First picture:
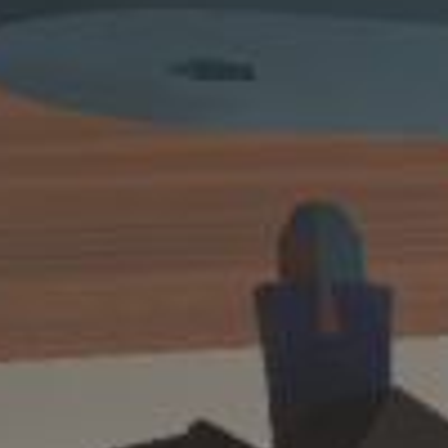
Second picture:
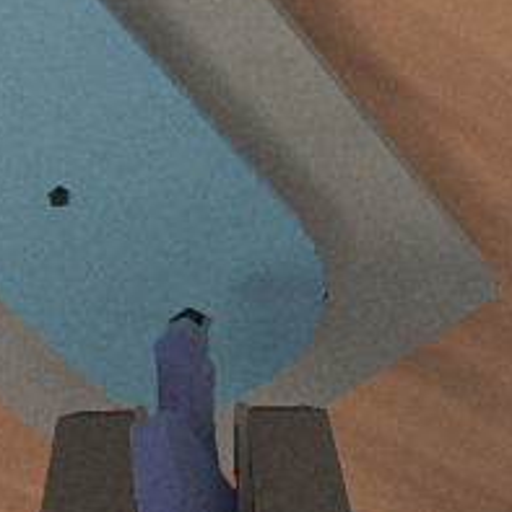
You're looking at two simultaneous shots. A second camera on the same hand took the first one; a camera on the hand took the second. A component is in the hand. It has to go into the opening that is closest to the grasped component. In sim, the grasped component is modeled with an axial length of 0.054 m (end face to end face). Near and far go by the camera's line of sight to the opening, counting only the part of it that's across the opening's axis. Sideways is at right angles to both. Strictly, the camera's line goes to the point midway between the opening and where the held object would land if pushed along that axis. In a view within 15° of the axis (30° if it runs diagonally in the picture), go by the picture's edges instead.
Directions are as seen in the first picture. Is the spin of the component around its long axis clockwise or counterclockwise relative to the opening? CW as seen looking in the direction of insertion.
clockwise
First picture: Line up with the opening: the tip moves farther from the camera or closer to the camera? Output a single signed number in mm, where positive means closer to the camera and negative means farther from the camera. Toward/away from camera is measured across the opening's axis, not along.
2
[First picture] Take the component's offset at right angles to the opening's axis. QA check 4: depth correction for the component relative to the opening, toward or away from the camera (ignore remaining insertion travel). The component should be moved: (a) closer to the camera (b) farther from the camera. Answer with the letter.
a
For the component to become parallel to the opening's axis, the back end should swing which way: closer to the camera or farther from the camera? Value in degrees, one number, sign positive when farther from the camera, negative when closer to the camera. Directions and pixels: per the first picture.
7
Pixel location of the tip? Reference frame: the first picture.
(318, 206)
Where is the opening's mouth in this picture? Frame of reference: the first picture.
(213, 70)
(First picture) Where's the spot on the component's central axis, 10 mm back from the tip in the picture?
(330, 372)
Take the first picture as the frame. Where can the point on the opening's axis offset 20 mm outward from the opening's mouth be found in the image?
(240, 425)
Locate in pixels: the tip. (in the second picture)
(184, 326)
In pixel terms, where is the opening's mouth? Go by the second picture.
(189, 327)
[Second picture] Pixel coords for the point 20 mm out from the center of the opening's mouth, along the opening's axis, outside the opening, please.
(212, 447)
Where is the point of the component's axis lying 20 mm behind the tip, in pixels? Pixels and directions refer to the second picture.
(188, 470)
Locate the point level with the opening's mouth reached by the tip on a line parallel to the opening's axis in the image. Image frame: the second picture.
(176, 286)
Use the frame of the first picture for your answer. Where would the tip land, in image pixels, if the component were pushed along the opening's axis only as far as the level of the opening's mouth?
(309, 84)
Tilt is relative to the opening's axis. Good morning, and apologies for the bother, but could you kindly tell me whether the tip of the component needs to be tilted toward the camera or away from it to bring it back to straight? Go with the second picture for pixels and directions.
Away
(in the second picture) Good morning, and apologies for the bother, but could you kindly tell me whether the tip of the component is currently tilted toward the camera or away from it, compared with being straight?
Toward
